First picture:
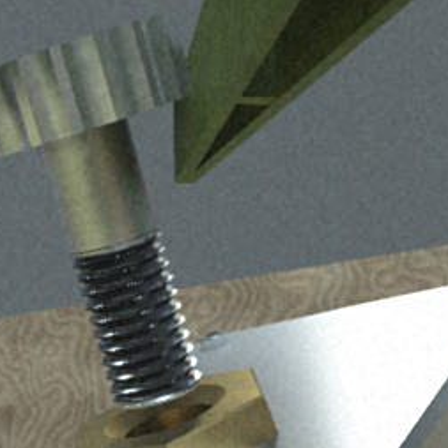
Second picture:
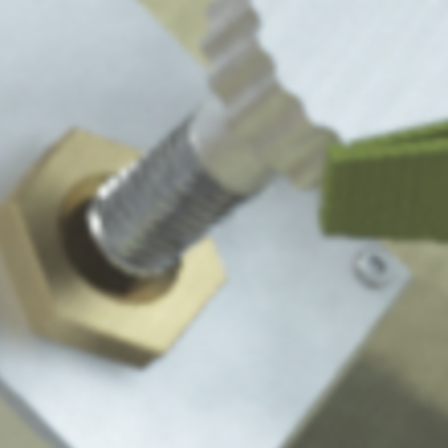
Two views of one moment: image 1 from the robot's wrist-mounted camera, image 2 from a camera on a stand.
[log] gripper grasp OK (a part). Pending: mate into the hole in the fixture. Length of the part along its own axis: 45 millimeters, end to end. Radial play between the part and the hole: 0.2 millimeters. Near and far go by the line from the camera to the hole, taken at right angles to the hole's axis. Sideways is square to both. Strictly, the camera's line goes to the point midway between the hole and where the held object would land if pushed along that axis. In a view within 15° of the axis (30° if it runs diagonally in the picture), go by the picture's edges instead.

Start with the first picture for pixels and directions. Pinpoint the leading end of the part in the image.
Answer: [157, 393]

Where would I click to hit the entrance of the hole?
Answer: [164, 410]

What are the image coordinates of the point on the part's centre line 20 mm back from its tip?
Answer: [114, 247]

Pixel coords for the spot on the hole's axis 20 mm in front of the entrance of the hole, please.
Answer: [109, 269]

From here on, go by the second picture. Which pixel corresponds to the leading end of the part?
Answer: [132, 230]

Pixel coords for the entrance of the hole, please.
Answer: [121, 239]

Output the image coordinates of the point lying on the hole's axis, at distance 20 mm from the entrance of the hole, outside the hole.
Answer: [216, 169]

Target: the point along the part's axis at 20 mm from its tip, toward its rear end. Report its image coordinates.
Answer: [232, 149]

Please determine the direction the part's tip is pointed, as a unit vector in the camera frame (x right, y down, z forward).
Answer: [-0.41, 0.40, 0.82]

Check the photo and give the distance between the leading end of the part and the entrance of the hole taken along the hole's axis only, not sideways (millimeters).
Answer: 3

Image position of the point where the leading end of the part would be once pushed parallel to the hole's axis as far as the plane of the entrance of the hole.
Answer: [121, 239]

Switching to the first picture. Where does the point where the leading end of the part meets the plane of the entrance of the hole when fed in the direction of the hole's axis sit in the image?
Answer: [164, 410]

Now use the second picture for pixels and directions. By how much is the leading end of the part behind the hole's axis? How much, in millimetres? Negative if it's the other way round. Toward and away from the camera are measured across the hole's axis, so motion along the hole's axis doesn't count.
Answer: 0

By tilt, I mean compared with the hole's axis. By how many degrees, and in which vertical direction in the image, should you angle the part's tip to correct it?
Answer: 2° up

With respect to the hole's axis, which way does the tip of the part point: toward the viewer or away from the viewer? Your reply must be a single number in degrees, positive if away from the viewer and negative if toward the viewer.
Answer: -4

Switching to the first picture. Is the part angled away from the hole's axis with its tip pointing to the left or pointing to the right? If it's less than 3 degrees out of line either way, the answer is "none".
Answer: left

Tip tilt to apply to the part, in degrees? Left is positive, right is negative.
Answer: -4°
